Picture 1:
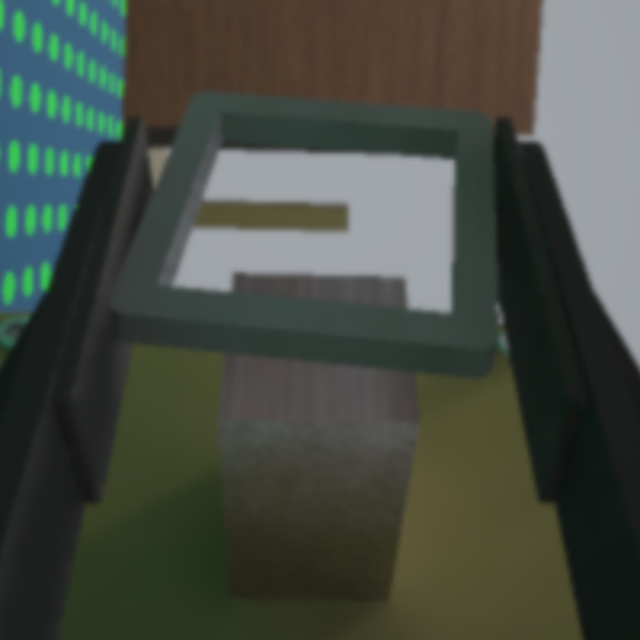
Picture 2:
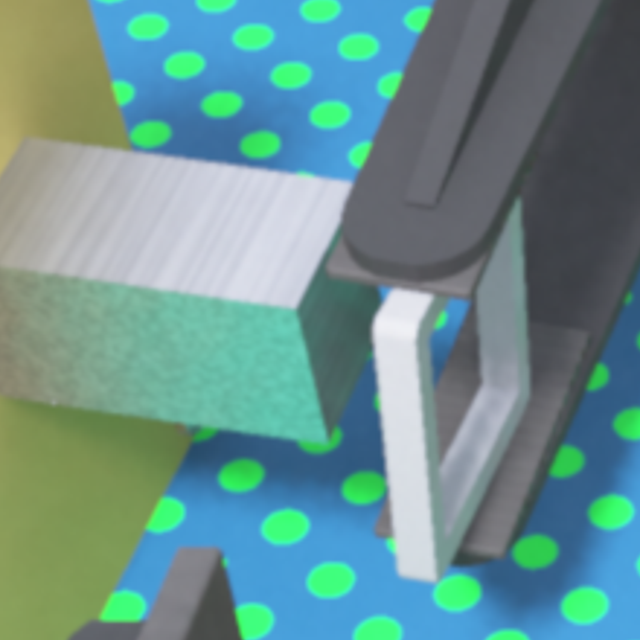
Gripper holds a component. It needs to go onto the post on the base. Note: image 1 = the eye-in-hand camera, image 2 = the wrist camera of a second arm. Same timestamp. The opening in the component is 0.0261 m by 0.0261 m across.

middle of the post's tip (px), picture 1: (319, 342)
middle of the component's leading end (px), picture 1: (322, 230)
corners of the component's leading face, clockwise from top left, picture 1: (197, 119), (487, 142), (493, 382), (111, 343)
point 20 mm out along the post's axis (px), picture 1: (326, 199)
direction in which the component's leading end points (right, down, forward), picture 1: [0.00, 0.78, 0.63]
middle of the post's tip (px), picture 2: (343, 314)
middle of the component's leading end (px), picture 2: (438, 360)
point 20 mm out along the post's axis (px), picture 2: (527, 340)
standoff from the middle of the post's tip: 1.18 cm
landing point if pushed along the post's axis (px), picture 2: (329, 344)
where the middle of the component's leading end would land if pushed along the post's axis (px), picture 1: (318, 309)

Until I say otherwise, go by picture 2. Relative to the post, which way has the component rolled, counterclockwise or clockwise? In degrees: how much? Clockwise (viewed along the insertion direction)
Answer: clockwise, 7°

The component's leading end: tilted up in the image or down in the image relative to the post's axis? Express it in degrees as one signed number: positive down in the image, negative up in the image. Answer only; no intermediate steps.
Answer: -1

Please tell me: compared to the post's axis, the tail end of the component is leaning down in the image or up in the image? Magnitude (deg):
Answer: down, 1°

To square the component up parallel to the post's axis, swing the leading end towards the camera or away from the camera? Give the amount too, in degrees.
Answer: away, 1°

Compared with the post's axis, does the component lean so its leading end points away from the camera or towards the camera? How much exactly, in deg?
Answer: towards, 1°

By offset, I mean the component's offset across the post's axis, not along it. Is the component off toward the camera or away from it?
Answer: toward

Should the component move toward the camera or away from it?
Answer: away

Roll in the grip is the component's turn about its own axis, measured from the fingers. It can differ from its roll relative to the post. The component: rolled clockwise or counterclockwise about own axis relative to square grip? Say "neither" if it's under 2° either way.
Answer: clockwise

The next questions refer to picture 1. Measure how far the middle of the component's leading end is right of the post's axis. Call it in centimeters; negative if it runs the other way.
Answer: -0.03
